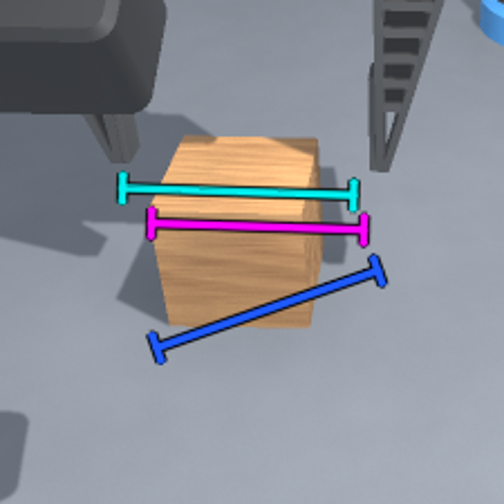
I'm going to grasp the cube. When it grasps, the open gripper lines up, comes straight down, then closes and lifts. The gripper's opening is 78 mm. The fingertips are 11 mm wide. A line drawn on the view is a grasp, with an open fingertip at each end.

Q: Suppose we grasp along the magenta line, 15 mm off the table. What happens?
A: It's held firmly, and lifts cleanly.
